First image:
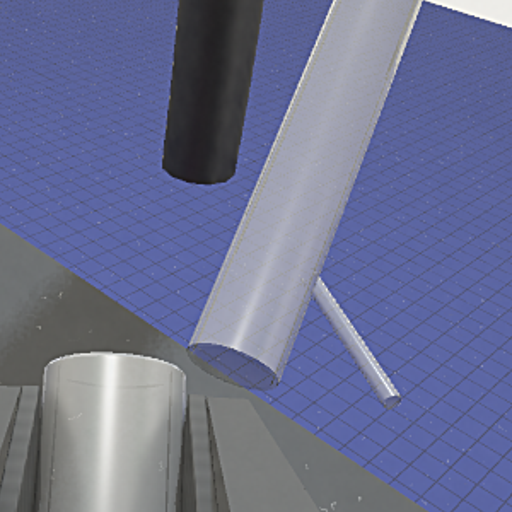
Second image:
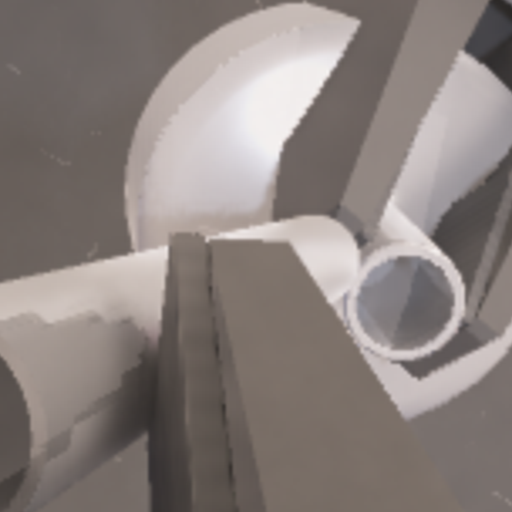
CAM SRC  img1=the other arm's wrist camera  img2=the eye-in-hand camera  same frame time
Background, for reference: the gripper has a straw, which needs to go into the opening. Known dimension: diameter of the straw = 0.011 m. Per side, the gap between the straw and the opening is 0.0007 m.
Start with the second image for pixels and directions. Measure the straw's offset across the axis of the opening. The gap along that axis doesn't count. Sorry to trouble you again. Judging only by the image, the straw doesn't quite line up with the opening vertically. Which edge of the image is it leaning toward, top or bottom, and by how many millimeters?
Top, 6 mm
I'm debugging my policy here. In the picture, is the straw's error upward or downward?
Upward
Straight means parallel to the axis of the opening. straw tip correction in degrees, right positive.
-17
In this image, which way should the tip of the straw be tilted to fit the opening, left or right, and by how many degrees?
Left, 17 degrees
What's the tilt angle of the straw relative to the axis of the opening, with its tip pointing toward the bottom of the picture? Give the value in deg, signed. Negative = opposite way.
11
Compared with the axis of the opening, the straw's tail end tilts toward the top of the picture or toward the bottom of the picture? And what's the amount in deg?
Up, 11°
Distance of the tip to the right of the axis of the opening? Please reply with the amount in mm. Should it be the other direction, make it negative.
-12
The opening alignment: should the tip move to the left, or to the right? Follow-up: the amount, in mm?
Right, 12 mm
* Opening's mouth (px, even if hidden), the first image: [115, 372]
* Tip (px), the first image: [232, 367]
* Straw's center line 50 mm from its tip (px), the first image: [364, 35]
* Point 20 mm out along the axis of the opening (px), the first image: [124, 203]
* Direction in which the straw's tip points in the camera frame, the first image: [-0.38, 0.87, -0.30]
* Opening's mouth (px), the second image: [405, 303]
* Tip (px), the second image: [313, 259]
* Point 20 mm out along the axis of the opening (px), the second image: [445, 352]
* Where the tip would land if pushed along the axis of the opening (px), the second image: [311, 255]
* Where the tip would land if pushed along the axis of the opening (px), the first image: [231, 385]
